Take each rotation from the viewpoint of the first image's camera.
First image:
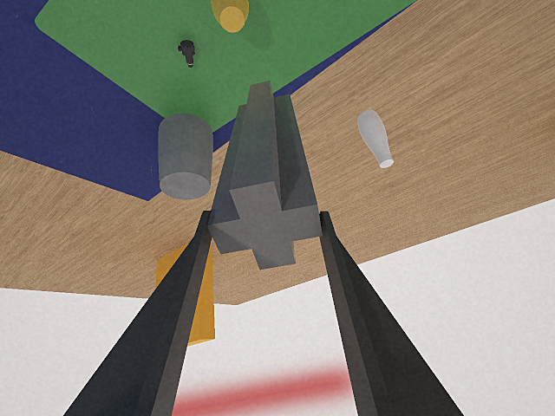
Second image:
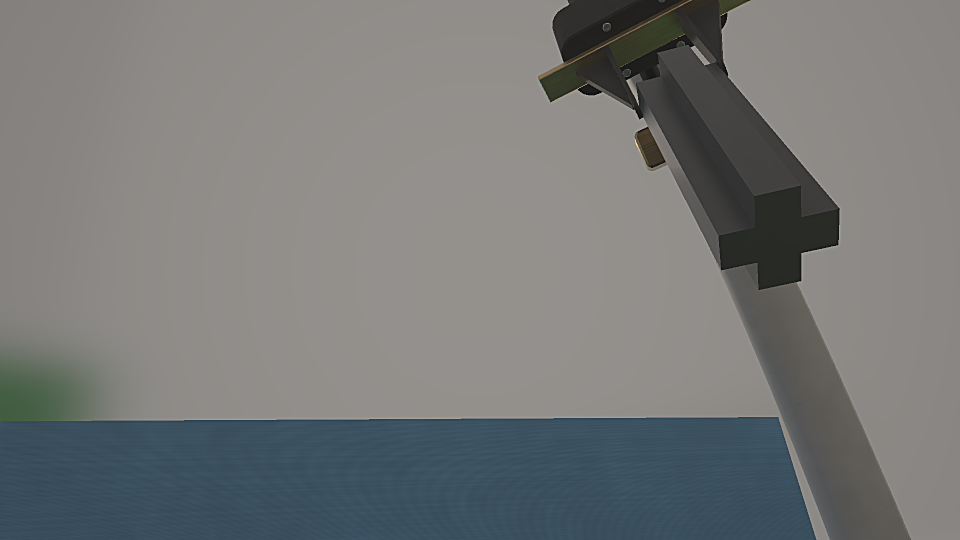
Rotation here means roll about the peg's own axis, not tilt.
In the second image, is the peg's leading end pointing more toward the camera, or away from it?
toward

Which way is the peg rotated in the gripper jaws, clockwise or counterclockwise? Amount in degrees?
counterclockwise, 14°
